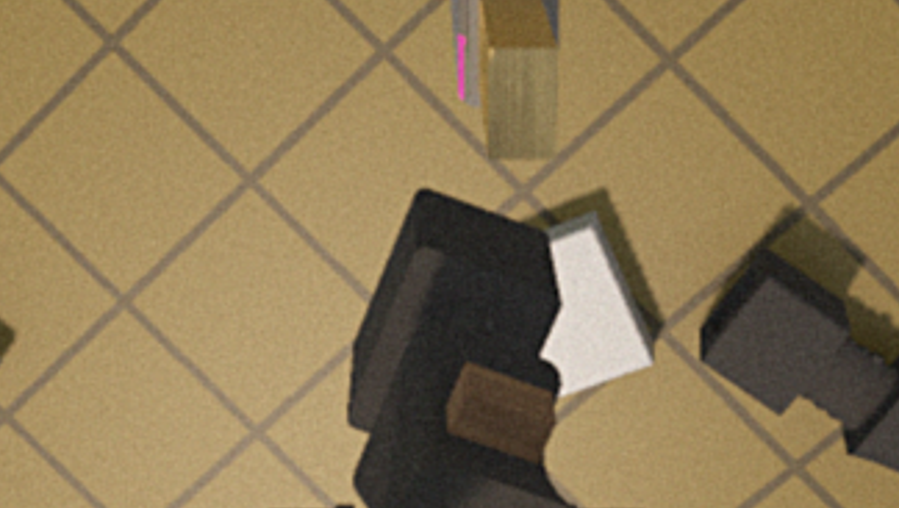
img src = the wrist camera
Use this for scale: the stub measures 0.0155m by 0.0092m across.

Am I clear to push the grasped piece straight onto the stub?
No. Turn the grasped piece 21° counterclockwise, as seen from its rear end. Move the grasped piece 12.6 mm right and 21.1 mm toward the camera. Then push it straight on.
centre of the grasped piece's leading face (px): (450, 291)
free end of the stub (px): (522, 104)
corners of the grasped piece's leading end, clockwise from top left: (418, 183), (553, 232), (481, 396), (349, 349)
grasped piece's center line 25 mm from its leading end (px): (454, 377)
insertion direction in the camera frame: [0.00, -0.24, 0.97]
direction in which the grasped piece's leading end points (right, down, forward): [0.00, -0.27, 0.96]
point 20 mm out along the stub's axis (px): (532, 147)
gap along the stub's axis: 11.0 mm
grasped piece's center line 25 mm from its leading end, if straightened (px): (454, 371)
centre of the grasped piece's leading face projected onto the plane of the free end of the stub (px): (449, 262)
